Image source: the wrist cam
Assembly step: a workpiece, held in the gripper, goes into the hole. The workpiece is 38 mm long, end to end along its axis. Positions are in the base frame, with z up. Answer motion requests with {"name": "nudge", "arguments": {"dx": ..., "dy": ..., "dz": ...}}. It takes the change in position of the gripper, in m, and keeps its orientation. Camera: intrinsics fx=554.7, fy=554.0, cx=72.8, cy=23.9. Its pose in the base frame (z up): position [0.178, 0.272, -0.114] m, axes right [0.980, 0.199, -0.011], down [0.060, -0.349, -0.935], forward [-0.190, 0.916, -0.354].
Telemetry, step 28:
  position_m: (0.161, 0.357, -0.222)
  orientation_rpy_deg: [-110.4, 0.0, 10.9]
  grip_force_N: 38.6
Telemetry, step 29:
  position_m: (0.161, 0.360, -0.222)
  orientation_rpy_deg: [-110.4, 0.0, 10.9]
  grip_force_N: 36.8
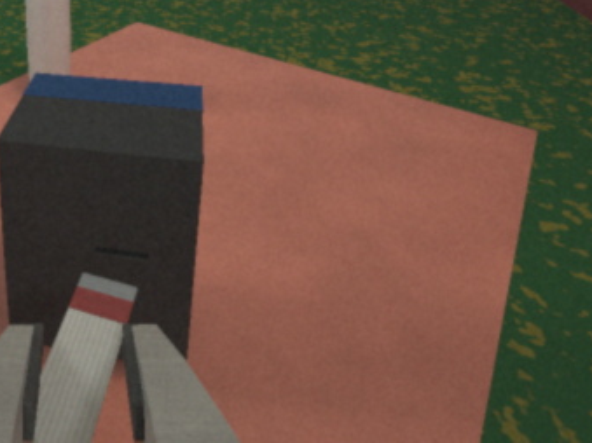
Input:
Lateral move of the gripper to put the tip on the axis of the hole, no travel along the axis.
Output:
{"name": "nudge", "arguments": {"dx": 0.001, "dy": 0.000, "dz": -0.010}}
